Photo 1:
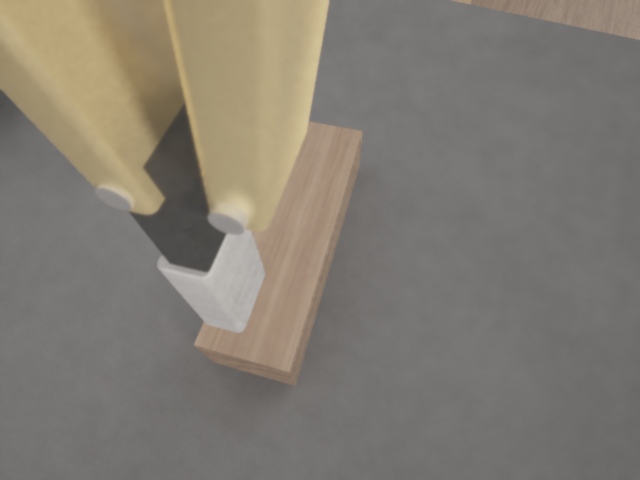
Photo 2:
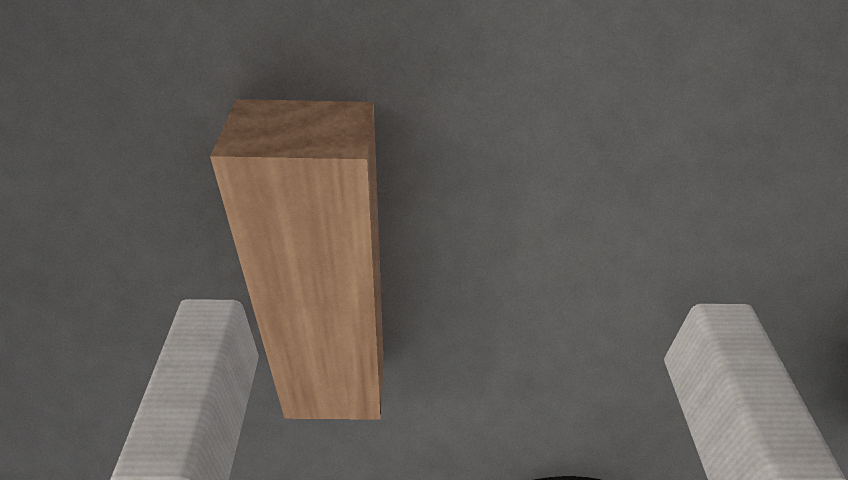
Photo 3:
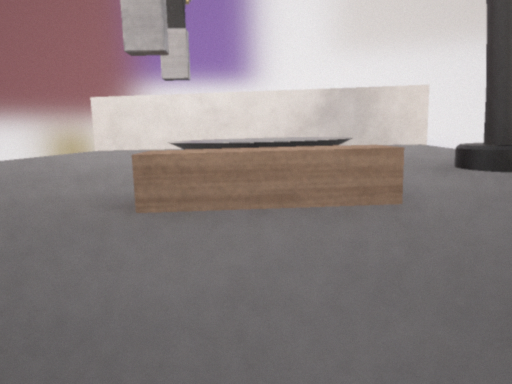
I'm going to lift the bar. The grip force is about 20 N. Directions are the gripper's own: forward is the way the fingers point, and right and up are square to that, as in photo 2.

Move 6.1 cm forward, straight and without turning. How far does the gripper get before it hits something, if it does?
About 4.8 cm

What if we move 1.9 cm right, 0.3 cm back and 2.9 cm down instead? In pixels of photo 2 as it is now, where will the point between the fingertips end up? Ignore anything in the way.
(540, 421)

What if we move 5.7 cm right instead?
(759, 333)
